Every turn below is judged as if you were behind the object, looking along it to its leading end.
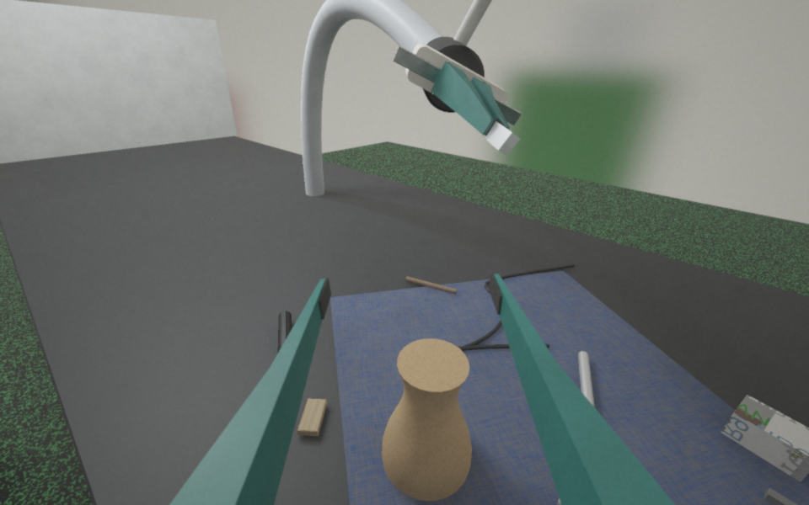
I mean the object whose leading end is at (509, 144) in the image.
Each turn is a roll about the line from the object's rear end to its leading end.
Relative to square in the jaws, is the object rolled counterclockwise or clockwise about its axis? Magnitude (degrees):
Counterclockwise, 8°
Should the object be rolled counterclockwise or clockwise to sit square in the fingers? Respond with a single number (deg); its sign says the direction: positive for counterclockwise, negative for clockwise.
-8
